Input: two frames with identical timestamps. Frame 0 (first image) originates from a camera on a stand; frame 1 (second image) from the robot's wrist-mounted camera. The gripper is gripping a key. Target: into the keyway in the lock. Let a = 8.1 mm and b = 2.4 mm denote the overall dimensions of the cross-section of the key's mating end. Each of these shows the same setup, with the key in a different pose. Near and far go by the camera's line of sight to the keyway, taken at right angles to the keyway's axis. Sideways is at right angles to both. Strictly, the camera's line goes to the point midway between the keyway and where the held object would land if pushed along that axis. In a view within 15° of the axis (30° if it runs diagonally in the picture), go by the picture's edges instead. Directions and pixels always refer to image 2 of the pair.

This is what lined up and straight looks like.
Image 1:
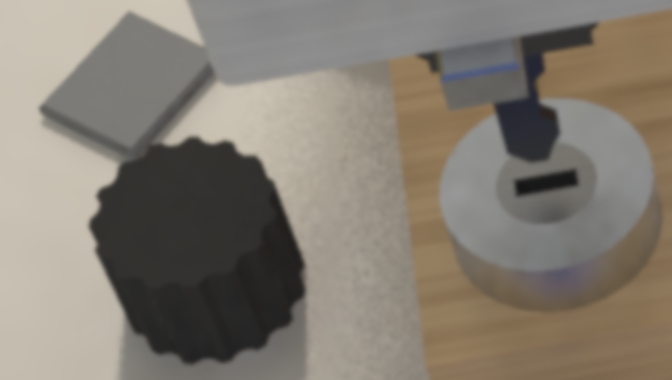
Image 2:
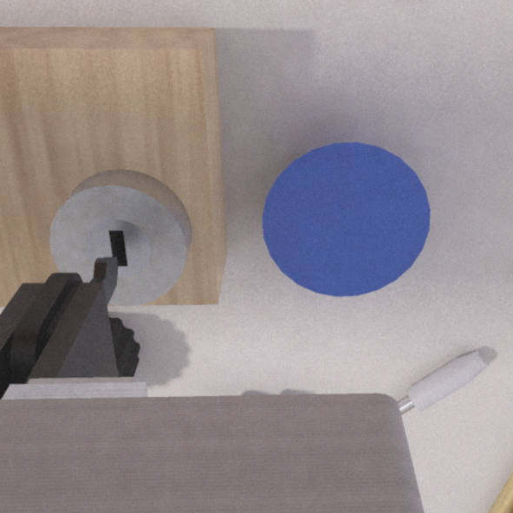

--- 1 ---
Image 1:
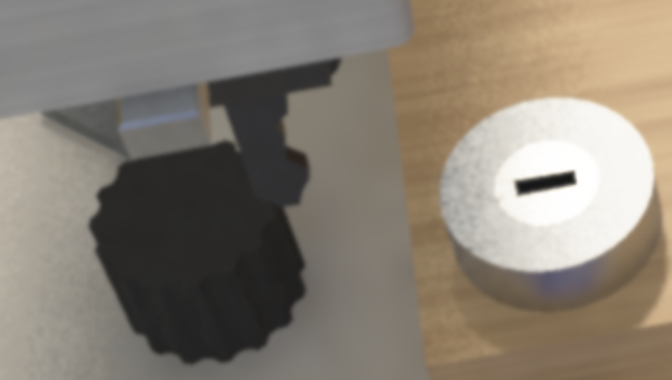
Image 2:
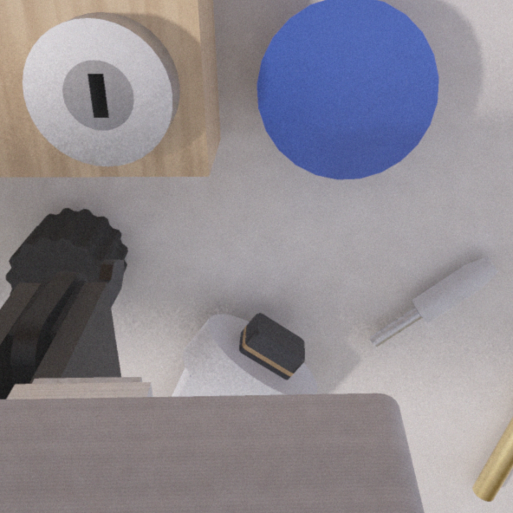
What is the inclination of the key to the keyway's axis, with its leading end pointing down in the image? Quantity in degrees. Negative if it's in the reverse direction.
0.8

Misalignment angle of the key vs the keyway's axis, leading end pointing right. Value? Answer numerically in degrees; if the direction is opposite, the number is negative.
2.0

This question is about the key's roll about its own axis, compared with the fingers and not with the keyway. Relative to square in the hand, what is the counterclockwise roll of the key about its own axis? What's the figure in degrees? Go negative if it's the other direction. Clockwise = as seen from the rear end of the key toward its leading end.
-3.3

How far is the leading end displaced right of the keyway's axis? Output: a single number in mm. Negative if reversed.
1.5

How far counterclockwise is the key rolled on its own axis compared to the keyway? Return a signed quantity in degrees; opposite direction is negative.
-3.2

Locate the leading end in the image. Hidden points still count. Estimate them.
[118, 264]

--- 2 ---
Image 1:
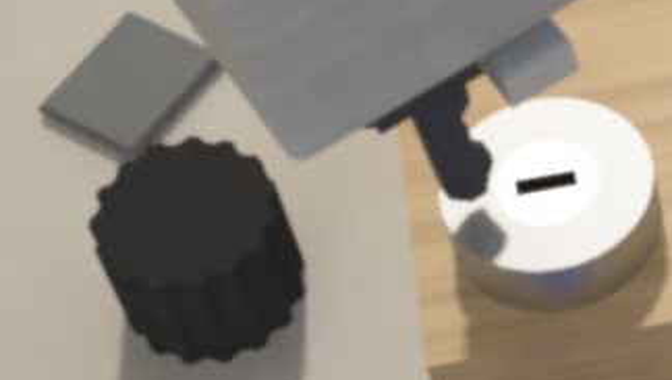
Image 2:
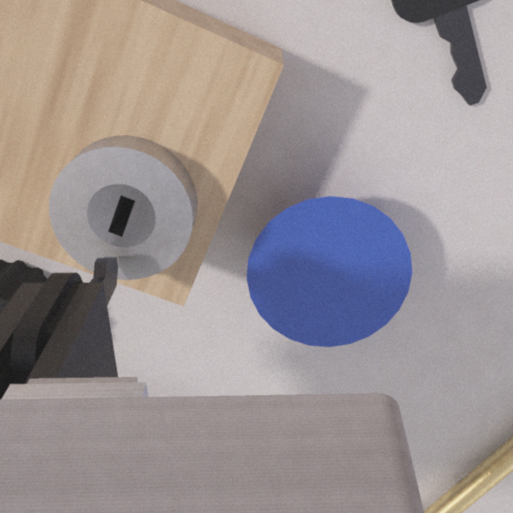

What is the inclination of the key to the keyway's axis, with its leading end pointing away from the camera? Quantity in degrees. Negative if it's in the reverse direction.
-3.5

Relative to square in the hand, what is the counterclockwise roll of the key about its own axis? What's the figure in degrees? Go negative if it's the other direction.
0.0

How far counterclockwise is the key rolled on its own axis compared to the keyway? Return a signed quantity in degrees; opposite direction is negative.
23.8

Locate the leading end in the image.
[111, 261]

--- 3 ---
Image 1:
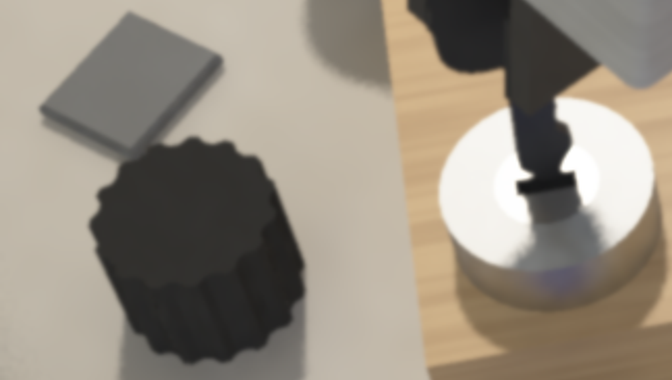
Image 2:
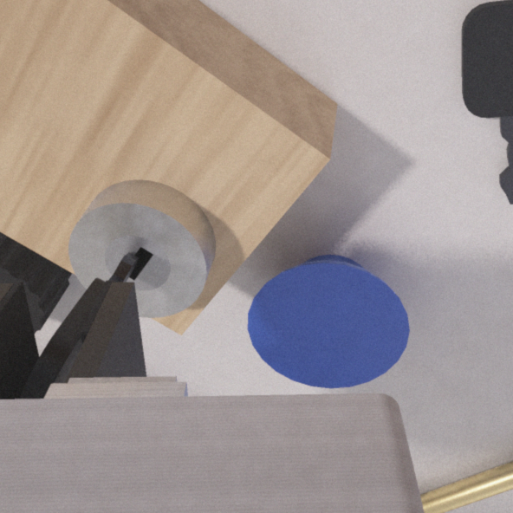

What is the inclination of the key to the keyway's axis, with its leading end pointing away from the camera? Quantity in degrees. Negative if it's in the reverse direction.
4.8

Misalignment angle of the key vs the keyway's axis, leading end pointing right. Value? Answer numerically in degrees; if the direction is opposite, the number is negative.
3.2

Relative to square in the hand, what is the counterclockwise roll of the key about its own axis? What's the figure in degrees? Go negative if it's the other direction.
-28.6

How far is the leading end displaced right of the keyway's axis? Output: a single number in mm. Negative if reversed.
-1.5

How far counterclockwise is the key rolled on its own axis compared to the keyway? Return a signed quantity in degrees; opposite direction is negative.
7.7

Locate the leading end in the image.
[132, 259]

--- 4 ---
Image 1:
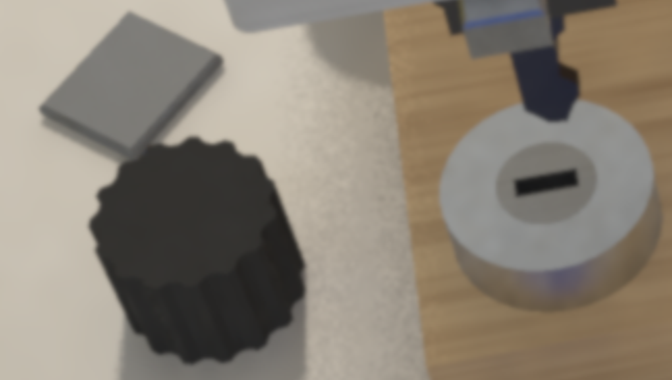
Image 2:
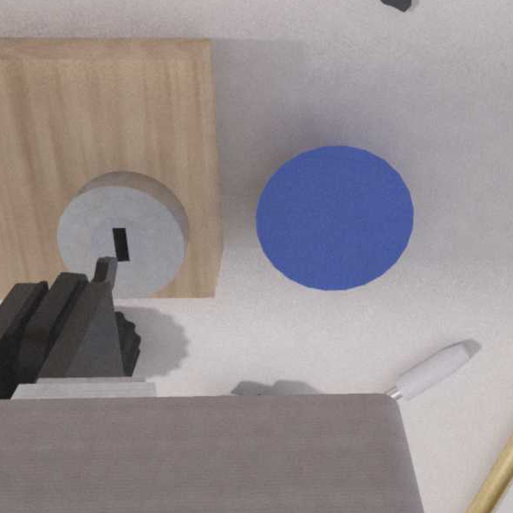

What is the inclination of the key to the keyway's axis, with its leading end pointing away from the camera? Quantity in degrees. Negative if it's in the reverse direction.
0.0

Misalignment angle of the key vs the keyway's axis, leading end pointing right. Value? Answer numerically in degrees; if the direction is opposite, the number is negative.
0.0

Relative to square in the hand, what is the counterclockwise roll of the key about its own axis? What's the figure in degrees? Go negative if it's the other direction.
-6.9

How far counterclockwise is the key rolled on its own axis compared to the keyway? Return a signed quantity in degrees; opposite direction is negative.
-6.9

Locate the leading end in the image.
[111, 261]
